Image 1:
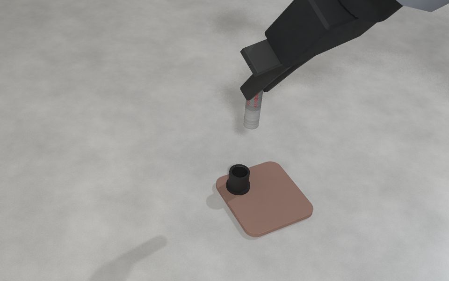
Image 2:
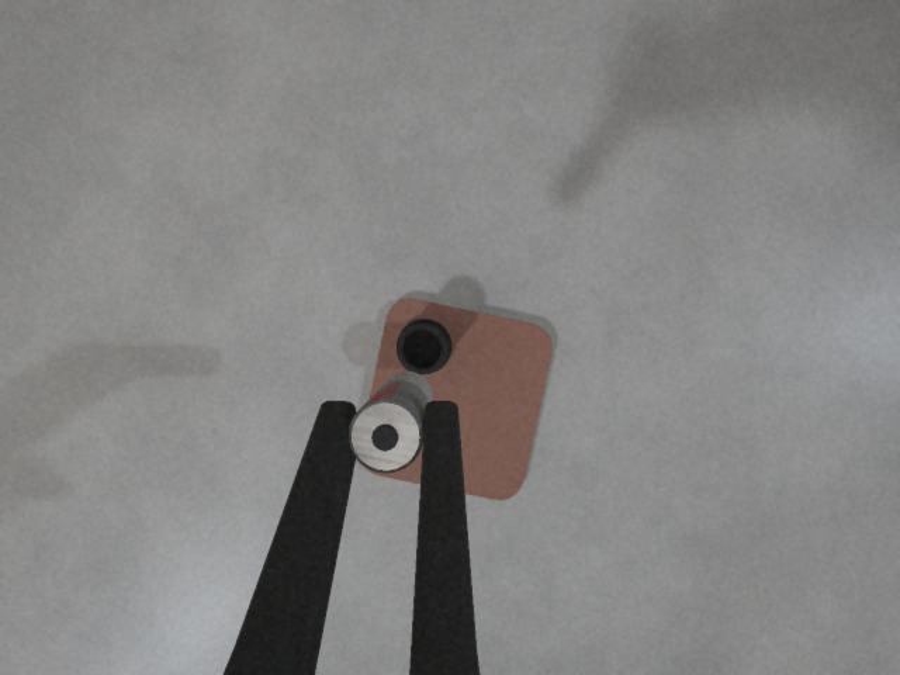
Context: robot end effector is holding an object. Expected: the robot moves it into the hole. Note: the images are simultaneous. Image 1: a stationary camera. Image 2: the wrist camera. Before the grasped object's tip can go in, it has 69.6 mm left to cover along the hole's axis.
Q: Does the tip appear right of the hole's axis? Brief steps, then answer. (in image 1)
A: Tip at (251, 124), hole at (239, 171)
Gap along the axis ≈ 69.6 mm
Pushed straight in, it lands at (245, 176)
Its miss has a component of 5.9 px right
Scale that way ≈ 0.97 px/mm
Offset = 5.9 / 0.97 = 6.1 mm
=> yes

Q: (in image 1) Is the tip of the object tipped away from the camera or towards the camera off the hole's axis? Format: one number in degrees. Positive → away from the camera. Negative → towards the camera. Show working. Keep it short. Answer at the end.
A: Tip at (251, 124)
30 mm back along its center line: (253, 99)
If it were straight, that would be at (253, 99)
The difference has a component of 0.0 px towards the camera
At about 0.67 px/mm, that's 0.0 / 0.67 = 0.0 mm
Its back end leans asin(0.0 / 30) = 0° that way
=> 0

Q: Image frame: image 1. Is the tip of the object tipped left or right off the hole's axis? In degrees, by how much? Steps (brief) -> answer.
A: Tip at (251, 124)
30 mm back along its center line: (253, 99)
If it were straight, that would be at (253, 99)
The difference has a component of 0.0 px left
At about 1.11 px/mm, that's 0.0 / 1.11 = 0.0 mm
Its back end leans asin(0.0 / 30) = 0° that way
=> 0 degrees

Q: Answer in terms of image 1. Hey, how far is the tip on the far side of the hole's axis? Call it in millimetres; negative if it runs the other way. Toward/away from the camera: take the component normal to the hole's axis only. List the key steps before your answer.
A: Tip at (251, 124), hole at (239, 171)
Gap along the axis ≈ 69.6 mm
Pushed straight in, it lands at (245, 176)
Its miss has a component of 4.6 px towards the camera
Scale that way ≈ 0.69 px/mm
Offset = 4.6 / 0.69 = 6.7 mm
=> -6.7
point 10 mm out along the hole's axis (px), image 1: (240, 164)
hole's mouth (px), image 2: (422, 349)
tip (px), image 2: (407, 395)
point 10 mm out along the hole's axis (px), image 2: (420, 350)
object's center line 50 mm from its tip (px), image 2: (385, 436)
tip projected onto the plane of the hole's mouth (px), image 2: (421, 370)

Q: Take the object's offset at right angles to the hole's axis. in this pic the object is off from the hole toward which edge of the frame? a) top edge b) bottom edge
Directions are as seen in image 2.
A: b

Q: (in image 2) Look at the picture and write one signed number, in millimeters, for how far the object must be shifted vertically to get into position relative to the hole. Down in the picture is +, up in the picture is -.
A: -9.0 mm
